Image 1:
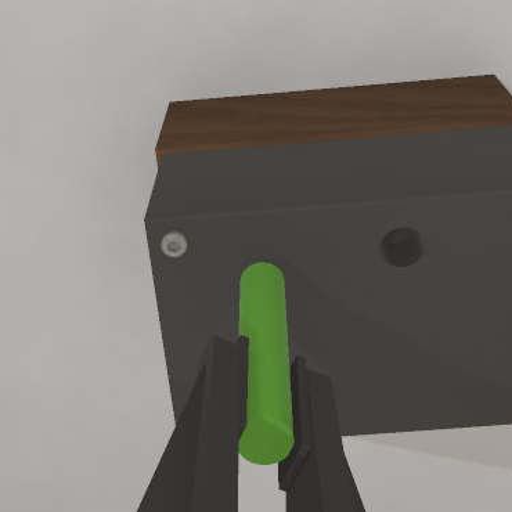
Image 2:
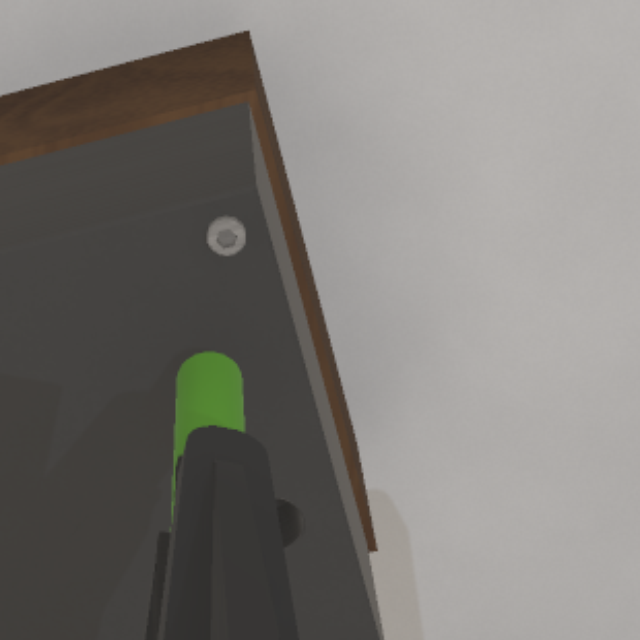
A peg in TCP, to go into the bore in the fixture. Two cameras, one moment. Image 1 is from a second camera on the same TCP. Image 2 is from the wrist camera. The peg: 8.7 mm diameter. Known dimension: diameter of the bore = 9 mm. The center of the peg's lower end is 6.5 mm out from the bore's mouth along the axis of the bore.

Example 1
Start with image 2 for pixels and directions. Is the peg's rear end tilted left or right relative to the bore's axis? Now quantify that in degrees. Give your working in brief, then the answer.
Leading end at (209, 381)
10 mm back along its center line: (209, 419)
If it were straight, that would be at (209, 418)
The difference has a component of 0.0 px left
At about 7.91 px/mm, that's 0.0 / 7.91 = 0.0 mm
Its rear end leans asin(0.0 / 10) = 0° that way
So: 0 degrees
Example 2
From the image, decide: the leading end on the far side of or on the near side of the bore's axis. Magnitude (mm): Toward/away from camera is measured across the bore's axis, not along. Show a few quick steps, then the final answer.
Image 2: leading end at (209, 381), bore at (272, 525)
Image 1: leading end at (262, 281), bore at (402, 248)
Let g be the gap along the axis, d the offset away from image 2's camera, and s the offset to the right in image 2
s ≈ -7.8 mm
In image 2 it looks -19.5 mm out along the axis: 0.56 g + 0.83 d + 0.03 s = -19.5
In image 1 it looks -28.3 mm across the axis (right is positive): 0.9 d + 0.44 s = -28.3
Solving: g = 6.5 mm, d = -27.6 mm
So: Near side, 27.6 mm
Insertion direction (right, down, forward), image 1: [0.00, -0.40, 0.92]
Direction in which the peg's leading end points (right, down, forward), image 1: [-0.01, -0.40, 0.92]
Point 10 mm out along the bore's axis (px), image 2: (275, 567)
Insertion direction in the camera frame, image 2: [0.00, -0.40, 0.92]
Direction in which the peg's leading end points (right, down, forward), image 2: [0.00, -0.41, 0.91]
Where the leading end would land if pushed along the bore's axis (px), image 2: (209, 358)
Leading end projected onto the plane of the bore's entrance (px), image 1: (262, 267)
